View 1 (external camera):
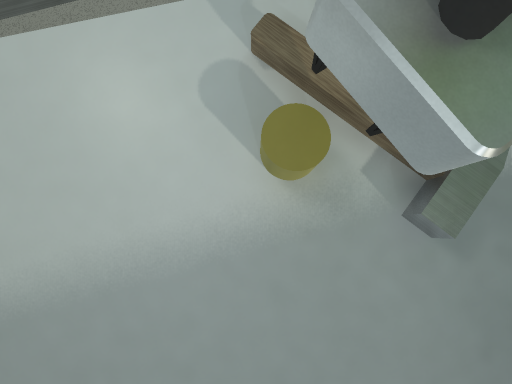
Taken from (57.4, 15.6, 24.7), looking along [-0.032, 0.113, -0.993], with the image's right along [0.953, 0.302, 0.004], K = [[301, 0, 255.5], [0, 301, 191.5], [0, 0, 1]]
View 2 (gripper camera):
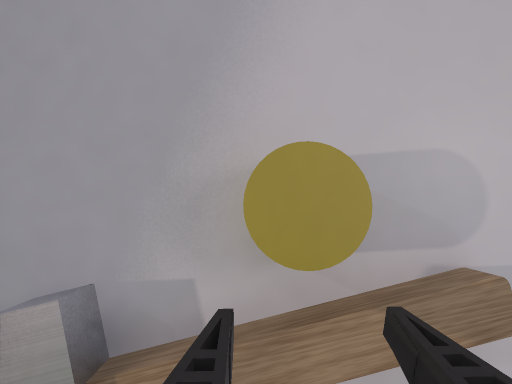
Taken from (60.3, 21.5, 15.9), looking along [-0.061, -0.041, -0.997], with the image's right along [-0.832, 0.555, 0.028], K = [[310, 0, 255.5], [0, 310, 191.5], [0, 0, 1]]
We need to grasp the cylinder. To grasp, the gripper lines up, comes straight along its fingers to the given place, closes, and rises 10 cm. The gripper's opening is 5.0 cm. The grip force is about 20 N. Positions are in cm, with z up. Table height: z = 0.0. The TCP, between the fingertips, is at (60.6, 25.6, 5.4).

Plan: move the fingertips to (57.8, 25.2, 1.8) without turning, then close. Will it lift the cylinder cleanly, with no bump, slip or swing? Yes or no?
No

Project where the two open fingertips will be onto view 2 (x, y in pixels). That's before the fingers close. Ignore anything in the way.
(284, 251) and (393, 250)

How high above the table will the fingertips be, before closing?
1.8 cm

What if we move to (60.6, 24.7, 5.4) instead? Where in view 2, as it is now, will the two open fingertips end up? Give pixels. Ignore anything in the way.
(219, 299) and (369, 298)

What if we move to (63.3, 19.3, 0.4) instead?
(120, 209) and (222, 208)

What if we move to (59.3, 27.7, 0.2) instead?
(284, 305) and (383, 303)
